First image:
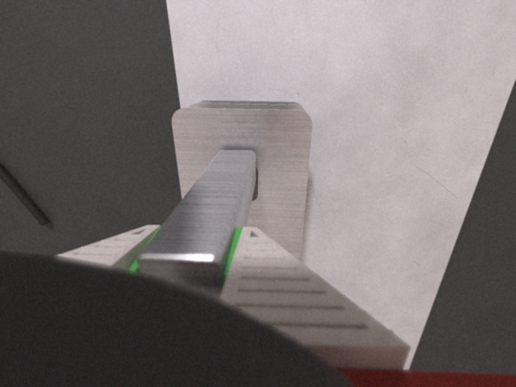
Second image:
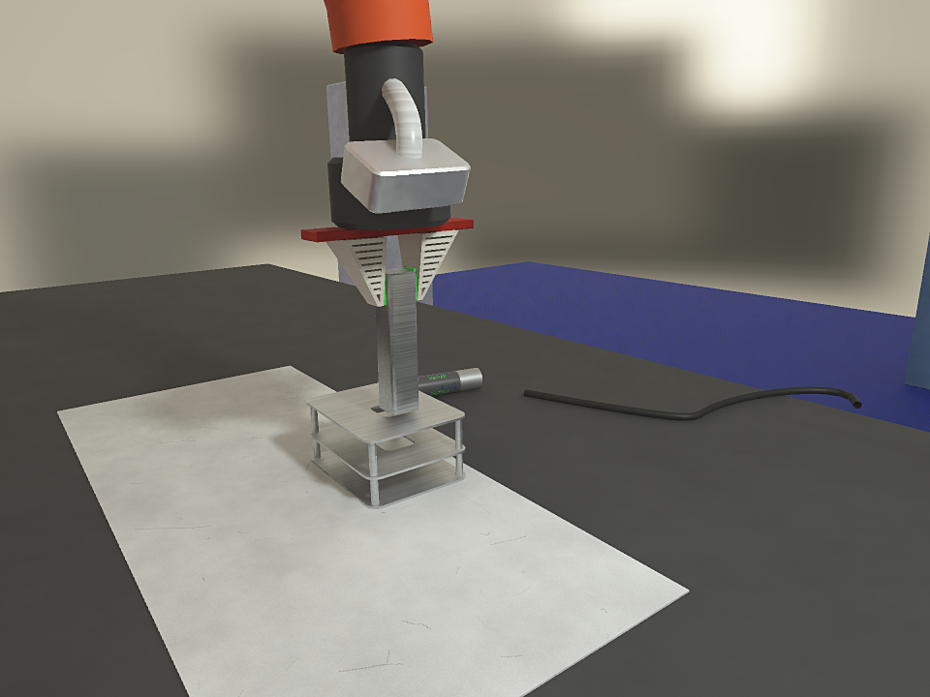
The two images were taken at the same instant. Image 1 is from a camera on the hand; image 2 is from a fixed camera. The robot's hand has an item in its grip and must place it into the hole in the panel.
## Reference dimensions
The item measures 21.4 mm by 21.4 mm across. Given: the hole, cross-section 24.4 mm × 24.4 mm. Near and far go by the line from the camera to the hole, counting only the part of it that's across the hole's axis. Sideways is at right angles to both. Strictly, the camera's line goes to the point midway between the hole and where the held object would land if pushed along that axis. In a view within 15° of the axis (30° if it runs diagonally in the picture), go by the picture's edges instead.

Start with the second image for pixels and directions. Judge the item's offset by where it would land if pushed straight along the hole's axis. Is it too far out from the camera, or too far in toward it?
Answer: Too far in toward the camera, 9.9 mm.
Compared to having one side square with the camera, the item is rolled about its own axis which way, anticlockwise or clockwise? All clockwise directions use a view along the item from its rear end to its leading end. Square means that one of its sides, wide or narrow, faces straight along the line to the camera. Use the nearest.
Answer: anticlockwise
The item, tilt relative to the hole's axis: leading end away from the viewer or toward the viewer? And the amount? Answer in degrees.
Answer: 0 degrees
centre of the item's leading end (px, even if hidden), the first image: (237, 167)
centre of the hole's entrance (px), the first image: (237, 182)
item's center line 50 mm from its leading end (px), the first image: (220, 207)
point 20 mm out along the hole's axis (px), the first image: (233, 196)
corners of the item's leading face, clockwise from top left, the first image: (219, 150), (254, 151), (254, 183), (221, 183)
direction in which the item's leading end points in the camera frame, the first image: [0.05, -0.42, 0.90]
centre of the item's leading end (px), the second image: (399, 408)
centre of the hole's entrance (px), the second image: (392, 409)
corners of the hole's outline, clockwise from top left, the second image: (368, 408), (398, 400), (416, 410), (385, 417)
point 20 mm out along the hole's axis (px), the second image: (390, 382)
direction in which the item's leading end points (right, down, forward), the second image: [0.01, 0.96, 0.26]
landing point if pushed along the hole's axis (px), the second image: (399, 413)
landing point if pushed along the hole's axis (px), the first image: (238, 165)
